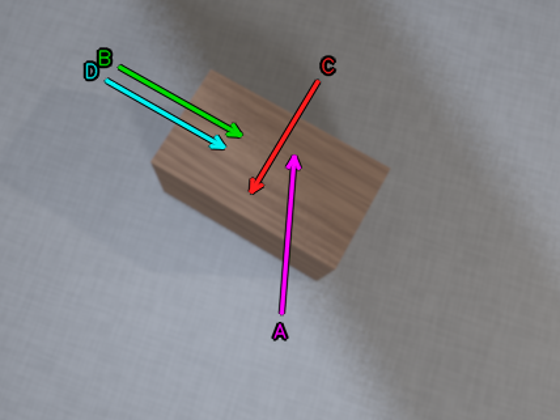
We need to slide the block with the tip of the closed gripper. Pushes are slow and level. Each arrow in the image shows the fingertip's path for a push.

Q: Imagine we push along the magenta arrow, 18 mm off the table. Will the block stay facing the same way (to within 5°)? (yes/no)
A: no
